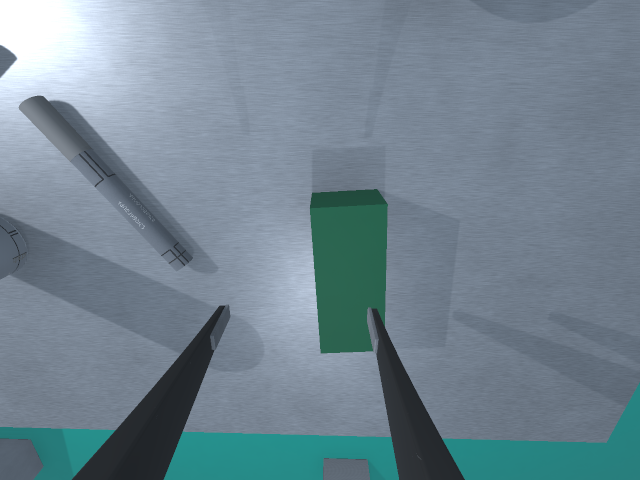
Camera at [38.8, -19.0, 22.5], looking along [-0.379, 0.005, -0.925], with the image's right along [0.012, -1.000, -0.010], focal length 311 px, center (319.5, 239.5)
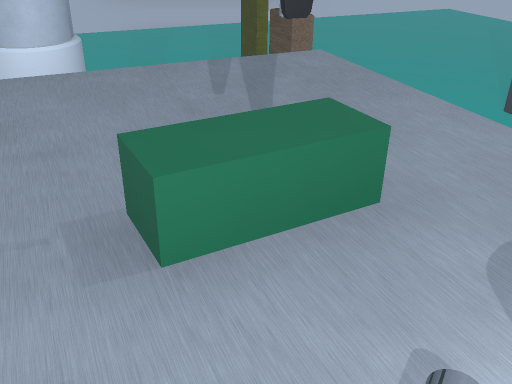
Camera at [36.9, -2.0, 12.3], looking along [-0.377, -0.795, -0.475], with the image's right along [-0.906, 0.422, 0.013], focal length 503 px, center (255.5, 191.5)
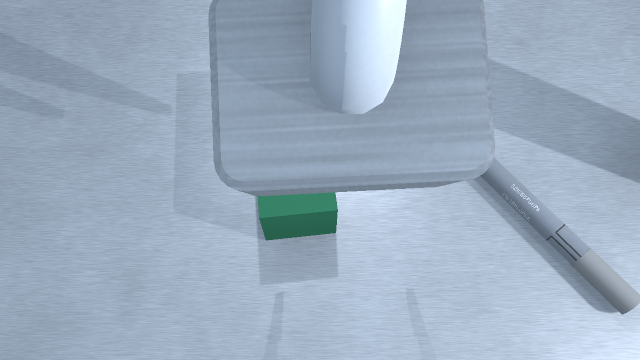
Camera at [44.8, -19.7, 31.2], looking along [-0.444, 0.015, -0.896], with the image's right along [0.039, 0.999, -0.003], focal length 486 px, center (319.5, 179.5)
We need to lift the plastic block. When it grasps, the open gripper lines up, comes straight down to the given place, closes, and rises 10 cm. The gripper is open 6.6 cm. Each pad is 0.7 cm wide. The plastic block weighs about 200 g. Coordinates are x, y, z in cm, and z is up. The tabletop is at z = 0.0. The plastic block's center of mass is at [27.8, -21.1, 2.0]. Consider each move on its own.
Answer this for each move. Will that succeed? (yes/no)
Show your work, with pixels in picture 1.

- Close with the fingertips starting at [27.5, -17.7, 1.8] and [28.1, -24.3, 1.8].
Open fingertips: [303, 274] and [391, 269]
Their height above the table: 1.8 cm
Way in: clear.
The fingers overlap it by 2.3 cm from their tips.
Width at the pads: 4.7 cm
Once gripped, the pads press on it head-on.
Weight: about 200 g
Center of mass: [348, 272], 0.1 cm horizontally from the middle of where it's gripped
The pads can hold that.
Answer: yes

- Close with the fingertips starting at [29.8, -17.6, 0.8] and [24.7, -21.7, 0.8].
Open fingertips: [301, 241] and [353, 300]
Their height above the table: 0.8 cm
Way in: a finger hits the plastic block at [354, 327].
Answer: no

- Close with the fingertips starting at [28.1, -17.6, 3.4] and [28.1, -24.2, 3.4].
Open fingertips: [300, 277] and [395, 279]
Their height above the table: 3.4 cm
Way in: clear.
The fingers overlap it by 0.6 cm from their tips.
Width at the pads: 4.7 cm
Once gripped, the pads press on it about 5° from head-on.
Weight: about 200 g
Center of mass: [348, 272], 0.3 cm horizontally from the middle of where it's gripped
The pads can hold that.
Answer: yes

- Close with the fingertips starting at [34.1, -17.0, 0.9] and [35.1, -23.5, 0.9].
Open fingertips: [293, 185] and [387, 172]
Their height above the table: 0.9 cm
Way in: clear.
Between the pads: nothing. They close 0.5 cm to the side of it.
Answer: no

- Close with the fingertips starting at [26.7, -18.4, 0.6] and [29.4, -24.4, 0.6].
Open fingertips: [312, 276] and [391, 246]
Their height above the table: 0.6 cm
Way in: clear.
The fingers overlap it by 3.4 cm from their tips.
Width at the pads: 5.2 cm
Once gripped, the pads press on it about 20° from head-on.
Weight: about 200 g
Center of mass: [348, 272], 0.1 cm horizontally from the middle of where it's gripped
The pads can hold that.
Answer: yes

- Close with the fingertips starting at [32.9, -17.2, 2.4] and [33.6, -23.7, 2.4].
Open fingertips: [294, 207] and [393, 199]
Their height above the table: 2.4 cm
Way in: clear.
The fingers overlap it by 1.6 cm from their tips.
Width at the pads: 4.7 cm
Once gripped, the pads press on it head-on.
Weight: about 200 g
Center of mass: [348, 272], 5.6 cm horizontally from the middle of where it's gripped
The pads can hold that.
Answer: yes
